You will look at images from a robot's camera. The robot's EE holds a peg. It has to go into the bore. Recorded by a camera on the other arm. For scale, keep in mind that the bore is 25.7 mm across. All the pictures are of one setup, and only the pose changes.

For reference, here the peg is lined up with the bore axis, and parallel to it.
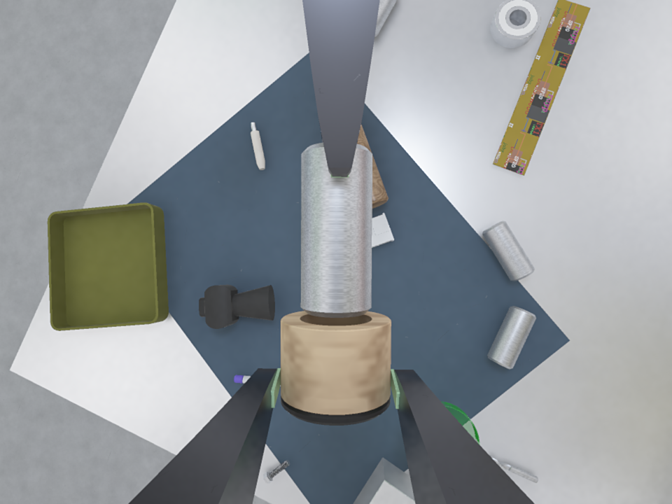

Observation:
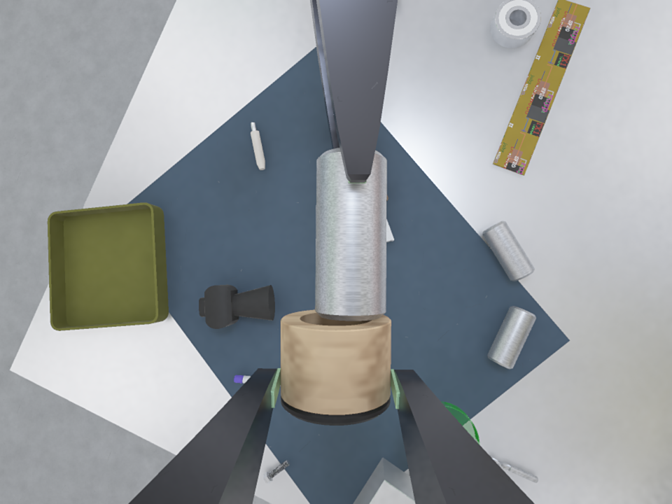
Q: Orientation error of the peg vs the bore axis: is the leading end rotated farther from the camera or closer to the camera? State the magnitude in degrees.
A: Closer, 3°

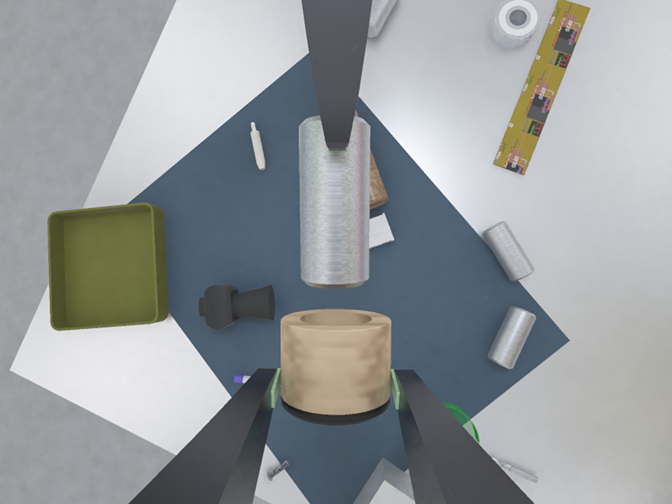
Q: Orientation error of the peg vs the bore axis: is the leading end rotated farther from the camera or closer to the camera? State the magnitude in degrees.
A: Farther, 6°

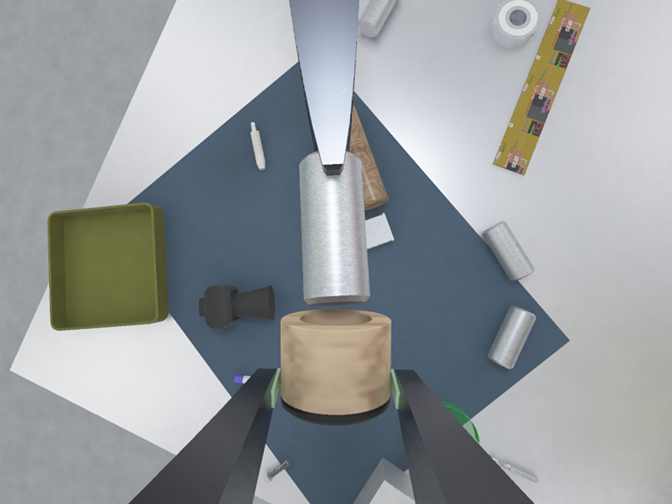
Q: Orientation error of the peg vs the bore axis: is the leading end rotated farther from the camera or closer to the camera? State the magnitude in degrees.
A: Closer, 12°

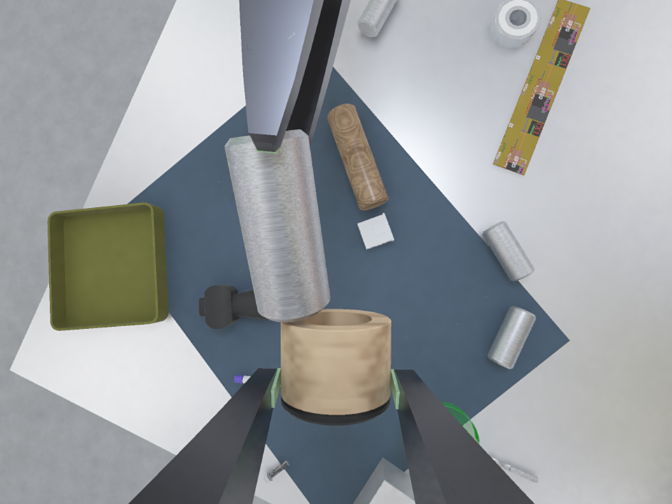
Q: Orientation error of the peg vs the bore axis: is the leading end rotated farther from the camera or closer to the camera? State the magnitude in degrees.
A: Farther, 16°

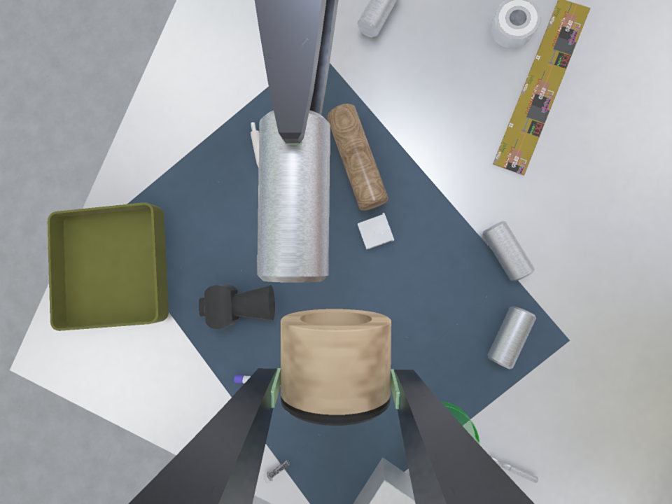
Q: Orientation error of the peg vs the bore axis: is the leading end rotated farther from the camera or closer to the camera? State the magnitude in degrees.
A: Closer, 2°
